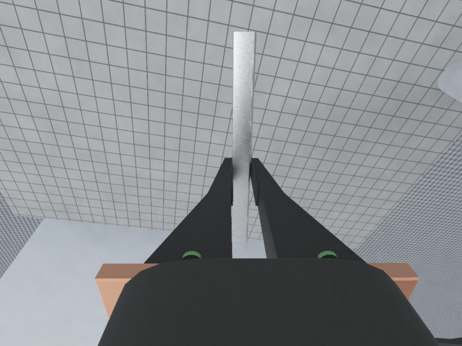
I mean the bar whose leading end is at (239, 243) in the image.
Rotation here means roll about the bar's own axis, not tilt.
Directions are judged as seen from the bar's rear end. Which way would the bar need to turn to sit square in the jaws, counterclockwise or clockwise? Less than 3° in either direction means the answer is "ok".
counterclockwise

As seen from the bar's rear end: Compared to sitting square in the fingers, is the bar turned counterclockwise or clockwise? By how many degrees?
clockwise, 8.6°
